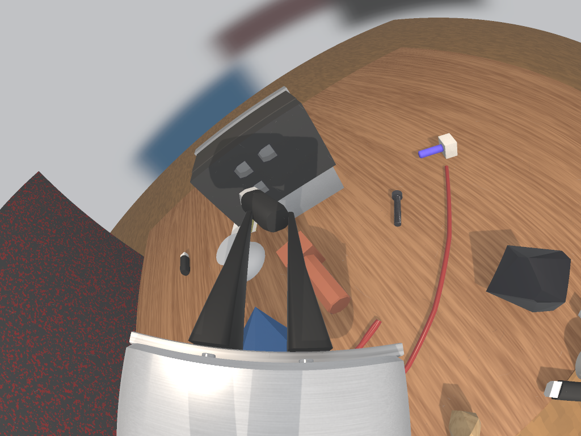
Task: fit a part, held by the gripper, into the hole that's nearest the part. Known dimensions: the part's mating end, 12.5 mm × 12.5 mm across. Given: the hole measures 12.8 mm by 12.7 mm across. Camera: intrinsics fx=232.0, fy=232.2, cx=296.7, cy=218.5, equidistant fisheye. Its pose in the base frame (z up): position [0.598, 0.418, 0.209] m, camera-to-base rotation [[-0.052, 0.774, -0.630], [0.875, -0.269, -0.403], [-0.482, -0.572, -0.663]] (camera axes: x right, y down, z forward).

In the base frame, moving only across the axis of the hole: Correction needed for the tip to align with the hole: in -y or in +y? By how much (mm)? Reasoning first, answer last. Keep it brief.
Move right ≈ -1.0 mm, along [-0.29, 0.81, -0.51]
Move away from the camera ≈ -2.9 mm, along [0.17, -0.48, -0.86]
y: -1.0 × 0.81 + -2.9 × -0.48 = 0.6 mm
Answer: +y, 0.6 mm
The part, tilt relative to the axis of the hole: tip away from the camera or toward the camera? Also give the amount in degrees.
away, 13 degrees
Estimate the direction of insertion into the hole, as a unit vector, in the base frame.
[-0.94, -0.34, 0.00]
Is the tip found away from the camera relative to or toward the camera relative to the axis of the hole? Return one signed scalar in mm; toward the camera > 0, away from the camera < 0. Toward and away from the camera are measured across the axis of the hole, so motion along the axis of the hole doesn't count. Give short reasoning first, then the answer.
Tip at (247, 196), hole at (243, 170)
Gap along the axis ≈ 35.4 mm
Pushed straight in, it lands at (244, 173)
Its miss has a component of 3.0 px away from the camera
Scale that way ≈ 1.03 px/mm
Offset = 3.0 / 1.03 = 2.9 mm
Answer: -2.9
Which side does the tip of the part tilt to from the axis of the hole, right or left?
left
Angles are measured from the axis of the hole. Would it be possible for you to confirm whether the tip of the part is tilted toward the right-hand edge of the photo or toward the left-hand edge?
It is tilted toward the left-hand edge.
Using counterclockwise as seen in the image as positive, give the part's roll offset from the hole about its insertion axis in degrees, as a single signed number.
-32
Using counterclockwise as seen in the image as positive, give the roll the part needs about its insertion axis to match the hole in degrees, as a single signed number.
32
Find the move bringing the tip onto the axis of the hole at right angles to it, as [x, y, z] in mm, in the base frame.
[-0.2, 0.6, 3.0]
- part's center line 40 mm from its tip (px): (273, 217)
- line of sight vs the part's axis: 29 degrees
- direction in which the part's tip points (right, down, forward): [-0.55, -0.38, 0.75]
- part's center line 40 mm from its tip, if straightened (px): (253, 234)
